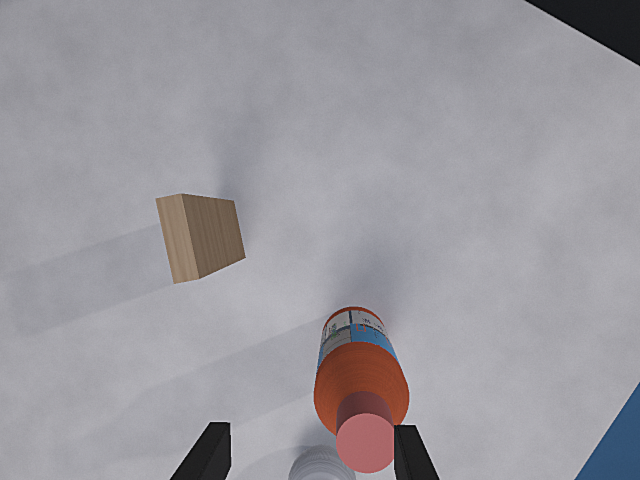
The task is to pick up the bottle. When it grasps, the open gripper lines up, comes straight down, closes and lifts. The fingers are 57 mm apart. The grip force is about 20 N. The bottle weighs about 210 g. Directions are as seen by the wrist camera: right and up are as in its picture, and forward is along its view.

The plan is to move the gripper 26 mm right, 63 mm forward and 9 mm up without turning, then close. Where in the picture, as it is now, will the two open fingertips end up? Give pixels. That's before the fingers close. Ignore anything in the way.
[309, 363] and [422, 364]

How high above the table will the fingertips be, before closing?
135 mm

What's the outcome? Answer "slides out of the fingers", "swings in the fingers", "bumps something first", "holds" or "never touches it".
never touches it

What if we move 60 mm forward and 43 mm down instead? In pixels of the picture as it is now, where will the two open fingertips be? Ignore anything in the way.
[257, 470] and [372, 472]

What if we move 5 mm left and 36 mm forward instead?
[236, 403] and [366, 405]
